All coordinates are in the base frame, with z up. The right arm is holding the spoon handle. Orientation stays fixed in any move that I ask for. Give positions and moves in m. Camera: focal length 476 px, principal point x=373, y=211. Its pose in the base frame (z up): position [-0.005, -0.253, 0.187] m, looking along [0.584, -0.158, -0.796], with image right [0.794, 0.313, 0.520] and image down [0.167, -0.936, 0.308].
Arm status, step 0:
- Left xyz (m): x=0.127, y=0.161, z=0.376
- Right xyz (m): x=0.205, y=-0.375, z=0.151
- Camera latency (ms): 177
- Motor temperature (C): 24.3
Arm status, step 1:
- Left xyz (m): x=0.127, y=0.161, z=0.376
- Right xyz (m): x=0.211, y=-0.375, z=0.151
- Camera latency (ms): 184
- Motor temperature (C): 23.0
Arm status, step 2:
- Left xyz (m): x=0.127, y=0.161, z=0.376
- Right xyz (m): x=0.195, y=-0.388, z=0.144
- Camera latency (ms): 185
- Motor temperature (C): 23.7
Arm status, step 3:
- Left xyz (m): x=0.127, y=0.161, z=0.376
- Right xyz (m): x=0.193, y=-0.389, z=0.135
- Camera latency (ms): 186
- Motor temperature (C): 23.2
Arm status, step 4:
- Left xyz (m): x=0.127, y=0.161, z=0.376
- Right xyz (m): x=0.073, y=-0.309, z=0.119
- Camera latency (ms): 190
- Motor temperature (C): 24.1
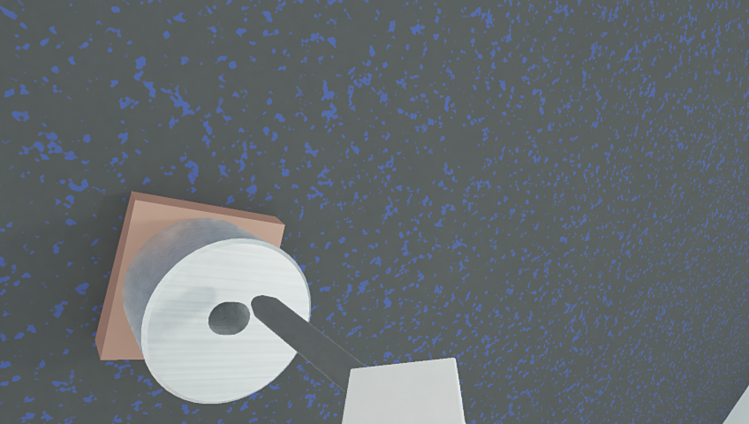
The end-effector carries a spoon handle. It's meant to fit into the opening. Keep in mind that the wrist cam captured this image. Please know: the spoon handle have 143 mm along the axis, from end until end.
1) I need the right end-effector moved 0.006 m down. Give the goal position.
x=0.073, y=-0.309, z=0.113

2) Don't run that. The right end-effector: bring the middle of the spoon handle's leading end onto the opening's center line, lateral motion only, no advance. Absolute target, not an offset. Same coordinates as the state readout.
x=0.072, y=-0.319, z=0.121
